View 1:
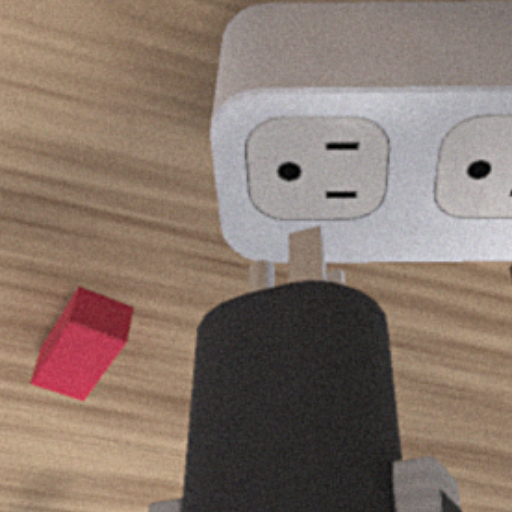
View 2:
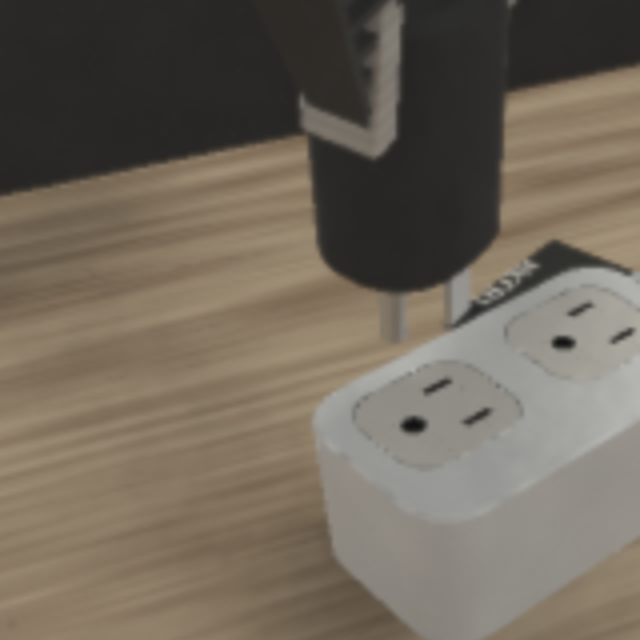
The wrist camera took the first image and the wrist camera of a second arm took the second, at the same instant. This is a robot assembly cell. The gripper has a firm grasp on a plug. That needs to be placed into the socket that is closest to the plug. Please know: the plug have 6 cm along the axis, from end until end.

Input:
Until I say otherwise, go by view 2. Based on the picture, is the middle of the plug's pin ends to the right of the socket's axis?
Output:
no
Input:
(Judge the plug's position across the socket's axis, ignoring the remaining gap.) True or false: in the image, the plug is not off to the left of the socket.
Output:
False
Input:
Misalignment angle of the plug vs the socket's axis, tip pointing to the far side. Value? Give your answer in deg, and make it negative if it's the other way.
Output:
+2
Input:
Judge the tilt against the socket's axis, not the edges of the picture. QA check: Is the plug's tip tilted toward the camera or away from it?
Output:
The tip is tilted 2° away from the camera.
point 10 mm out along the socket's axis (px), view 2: [434, 371]
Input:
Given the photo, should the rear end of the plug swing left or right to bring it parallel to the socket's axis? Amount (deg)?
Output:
left, 3°
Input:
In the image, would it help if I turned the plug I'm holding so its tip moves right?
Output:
Yes
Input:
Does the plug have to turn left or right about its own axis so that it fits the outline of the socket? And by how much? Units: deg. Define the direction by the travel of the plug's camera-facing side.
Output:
left, 19°
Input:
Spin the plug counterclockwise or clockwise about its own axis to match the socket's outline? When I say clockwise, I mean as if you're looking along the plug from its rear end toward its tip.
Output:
clockwise
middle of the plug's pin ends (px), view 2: [411, 319]
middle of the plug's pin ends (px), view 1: [291, 259]
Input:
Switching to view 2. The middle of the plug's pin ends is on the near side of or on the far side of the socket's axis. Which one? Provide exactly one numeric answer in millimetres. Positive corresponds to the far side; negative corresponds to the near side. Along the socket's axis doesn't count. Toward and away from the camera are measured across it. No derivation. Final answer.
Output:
-4.3
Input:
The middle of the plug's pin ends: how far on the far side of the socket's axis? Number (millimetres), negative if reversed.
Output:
-4.3
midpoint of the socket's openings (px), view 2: [437, 412]
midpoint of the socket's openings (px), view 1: [317, 171]
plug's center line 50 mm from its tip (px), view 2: [405, 42]
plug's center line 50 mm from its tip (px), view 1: [293, 508]
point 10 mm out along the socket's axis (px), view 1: [318, 202]
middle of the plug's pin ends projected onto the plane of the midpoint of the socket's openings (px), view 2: [420, 427]
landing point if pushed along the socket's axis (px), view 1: [292, 177]
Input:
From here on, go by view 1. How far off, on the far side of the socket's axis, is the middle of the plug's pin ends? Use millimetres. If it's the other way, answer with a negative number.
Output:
+1.4
